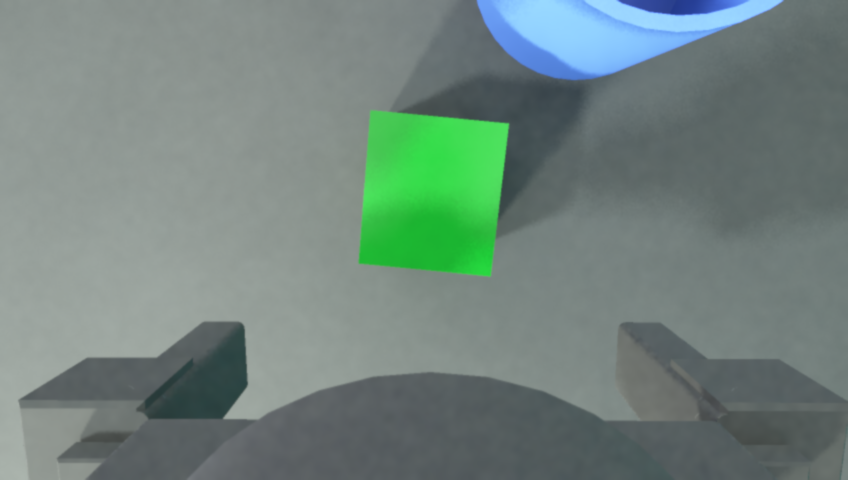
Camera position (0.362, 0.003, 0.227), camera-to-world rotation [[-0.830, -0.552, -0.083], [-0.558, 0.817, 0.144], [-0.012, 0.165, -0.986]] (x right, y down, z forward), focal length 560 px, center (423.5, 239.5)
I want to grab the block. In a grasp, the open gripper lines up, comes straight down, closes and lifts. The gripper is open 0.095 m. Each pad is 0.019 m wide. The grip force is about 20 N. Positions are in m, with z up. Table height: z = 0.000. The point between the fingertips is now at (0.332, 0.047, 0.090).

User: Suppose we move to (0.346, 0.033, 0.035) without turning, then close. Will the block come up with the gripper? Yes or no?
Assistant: Yes
